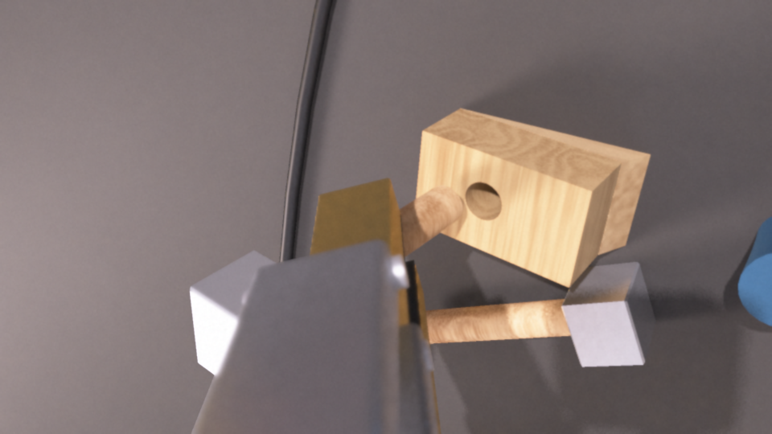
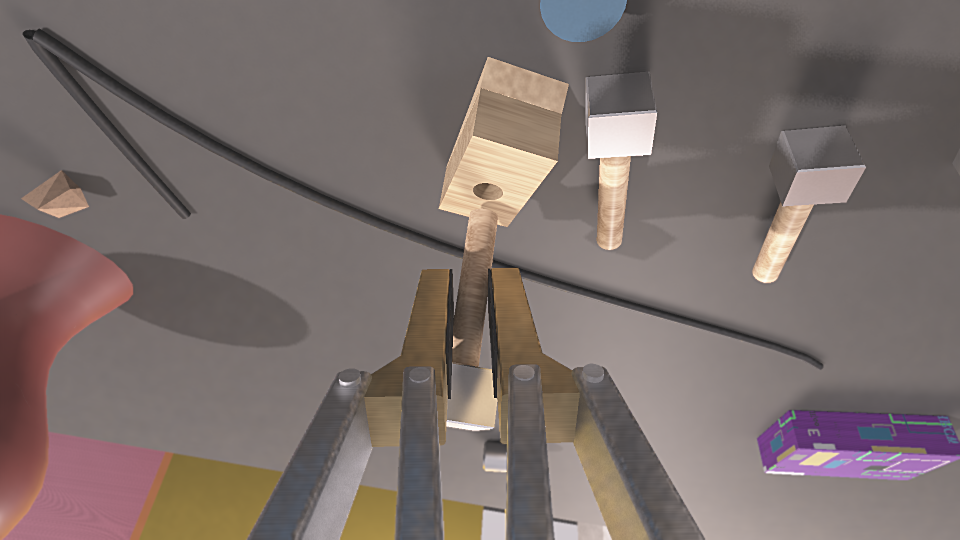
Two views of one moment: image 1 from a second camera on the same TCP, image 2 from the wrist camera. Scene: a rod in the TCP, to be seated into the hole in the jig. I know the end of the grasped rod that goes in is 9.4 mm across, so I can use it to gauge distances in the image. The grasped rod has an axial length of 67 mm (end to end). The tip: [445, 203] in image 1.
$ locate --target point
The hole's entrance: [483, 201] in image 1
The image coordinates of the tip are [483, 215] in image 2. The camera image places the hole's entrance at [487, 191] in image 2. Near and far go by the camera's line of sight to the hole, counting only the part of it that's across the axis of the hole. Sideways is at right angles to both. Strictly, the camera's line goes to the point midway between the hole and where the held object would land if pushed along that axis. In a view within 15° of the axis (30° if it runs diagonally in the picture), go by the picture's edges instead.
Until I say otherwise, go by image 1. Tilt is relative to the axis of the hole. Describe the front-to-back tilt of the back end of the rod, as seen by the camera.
Leaning away from the camera
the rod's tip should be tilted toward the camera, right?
no
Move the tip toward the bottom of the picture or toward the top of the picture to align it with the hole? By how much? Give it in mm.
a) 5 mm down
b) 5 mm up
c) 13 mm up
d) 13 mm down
a
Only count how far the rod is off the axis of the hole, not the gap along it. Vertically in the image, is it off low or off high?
High
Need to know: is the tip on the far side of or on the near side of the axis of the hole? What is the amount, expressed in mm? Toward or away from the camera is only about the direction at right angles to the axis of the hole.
6 mm to the far side
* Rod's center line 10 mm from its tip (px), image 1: [420, 220]
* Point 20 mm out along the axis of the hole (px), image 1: [437, 237]
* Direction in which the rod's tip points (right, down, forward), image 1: [0.63, -0.40, 0.67]
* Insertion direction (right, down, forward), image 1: [0.58, -0.40, 0.71]
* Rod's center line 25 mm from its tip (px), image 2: [473, 286]
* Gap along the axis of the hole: 4 mm
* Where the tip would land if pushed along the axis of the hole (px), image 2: [485, 204]
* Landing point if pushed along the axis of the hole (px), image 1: [455, 196]
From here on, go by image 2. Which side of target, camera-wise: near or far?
Far.
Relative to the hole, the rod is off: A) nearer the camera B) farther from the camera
B
